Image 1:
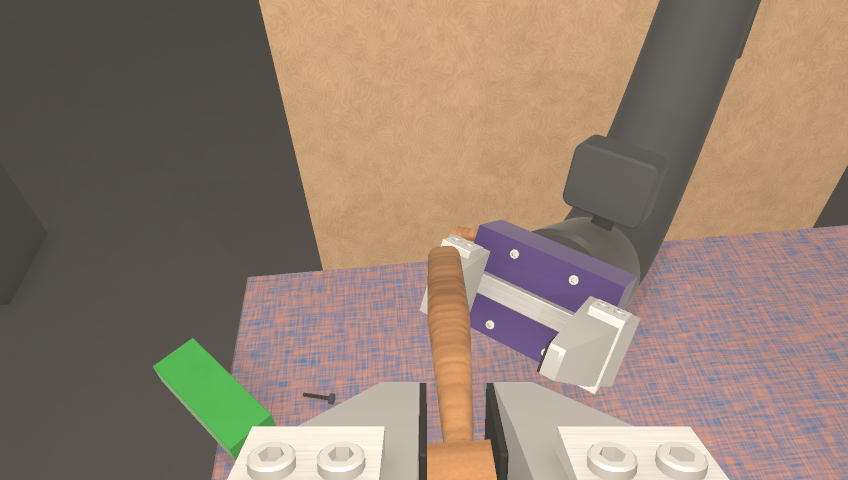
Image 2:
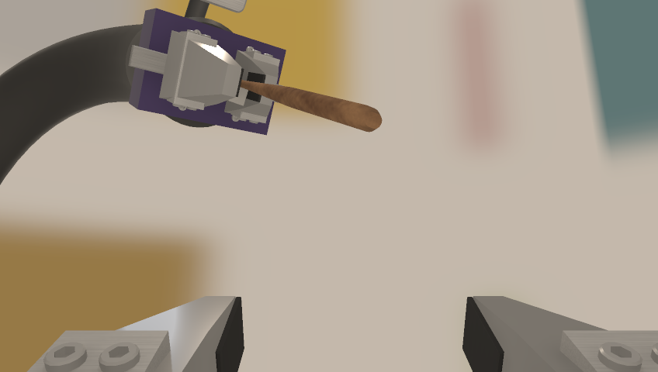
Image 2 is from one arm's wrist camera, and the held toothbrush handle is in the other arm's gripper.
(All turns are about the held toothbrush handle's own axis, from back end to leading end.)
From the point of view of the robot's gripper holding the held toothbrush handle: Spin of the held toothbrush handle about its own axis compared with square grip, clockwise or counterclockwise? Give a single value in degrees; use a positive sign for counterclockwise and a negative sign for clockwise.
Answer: 5
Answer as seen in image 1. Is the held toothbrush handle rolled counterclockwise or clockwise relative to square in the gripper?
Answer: Counterclockwise
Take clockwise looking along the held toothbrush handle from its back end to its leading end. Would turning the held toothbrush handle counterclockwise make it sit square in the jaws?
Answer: No
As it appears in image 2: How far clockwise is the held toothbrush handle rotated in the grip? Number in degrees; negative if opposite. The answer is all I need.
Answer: 5
